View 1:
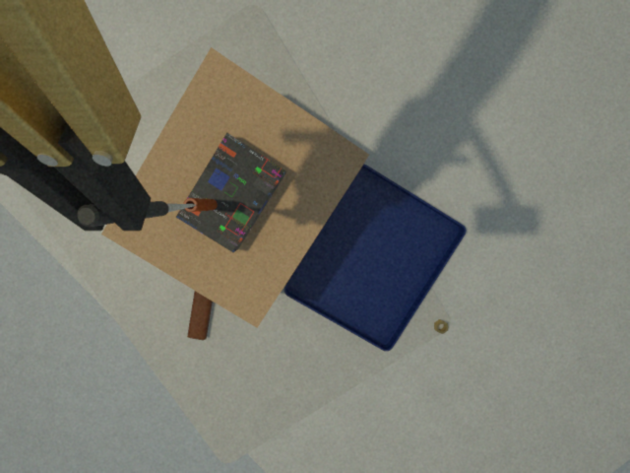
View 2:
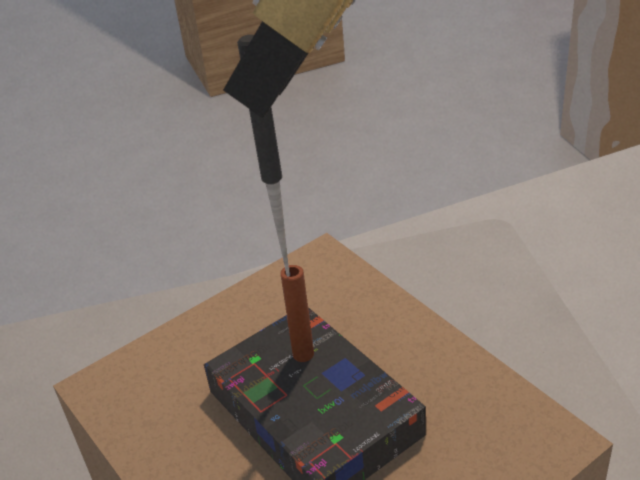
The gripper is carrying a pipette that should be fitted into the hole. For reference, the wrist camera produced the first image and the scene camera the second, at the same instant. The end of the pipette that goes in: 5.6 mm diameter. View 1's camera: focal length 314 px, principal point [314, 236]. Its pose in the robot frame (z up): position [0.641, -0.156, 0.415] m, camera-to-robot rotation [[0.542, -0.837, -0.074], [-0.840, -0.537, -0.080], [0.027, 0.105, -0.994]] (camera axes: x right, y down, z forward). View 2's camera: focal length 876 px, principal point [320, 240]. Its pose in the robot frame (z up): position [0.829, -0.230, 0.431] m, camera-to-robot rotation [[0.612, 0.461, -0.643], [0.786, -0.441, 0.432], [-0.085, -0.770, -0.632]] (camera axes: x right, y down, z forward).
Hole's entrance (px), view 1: [190, 204]
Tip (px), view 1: [195, 205]
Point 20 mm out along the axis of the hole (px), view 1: [178, 205]
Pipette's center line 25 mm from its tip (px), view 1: [179, 206]
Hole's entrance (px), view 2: [291, 271]
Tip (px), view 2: [288, 275]
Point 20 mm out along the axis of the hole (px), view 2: [286, 234]
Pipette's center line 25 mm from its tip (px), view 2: [280, 226]
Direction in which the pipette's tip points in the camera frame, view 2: [0.11, 0.79, 0.60]
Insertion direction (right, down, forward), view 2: [0.08, 0.77, 0.63]
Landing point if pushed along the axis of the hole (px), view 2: [288, 277]
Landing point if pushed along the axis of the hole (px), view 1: [195, 205]
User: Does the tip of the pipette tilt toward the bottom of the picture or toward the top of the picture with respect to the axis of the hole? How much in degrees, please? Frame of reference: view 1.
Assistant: 2° up
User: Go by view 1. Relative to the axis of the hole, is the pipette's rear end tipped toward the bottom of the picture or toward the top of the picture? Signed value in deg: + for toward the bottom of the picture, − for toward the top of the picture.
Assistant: 2
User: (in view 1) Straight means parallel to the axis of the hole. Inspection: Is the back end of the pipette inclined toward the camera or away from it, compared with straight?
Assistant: The back end is inclined 2° away from the camera.
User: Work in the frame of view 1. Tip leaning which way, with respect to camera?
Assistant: Toward the camera.
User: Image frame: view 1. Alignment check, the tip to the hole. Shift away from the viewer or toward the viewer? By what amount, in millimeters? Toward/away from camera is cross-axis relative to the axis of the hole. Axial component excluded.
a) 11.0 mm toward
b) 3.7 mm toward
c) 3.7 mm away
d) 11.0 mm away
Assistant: c
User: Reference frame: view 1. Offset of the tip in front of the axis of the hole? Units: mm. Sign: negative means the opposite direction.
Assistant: 3.7
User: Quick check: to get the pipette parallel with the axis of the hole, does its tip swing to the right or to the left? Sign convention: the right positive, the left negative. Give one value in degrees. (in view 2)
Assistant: -1
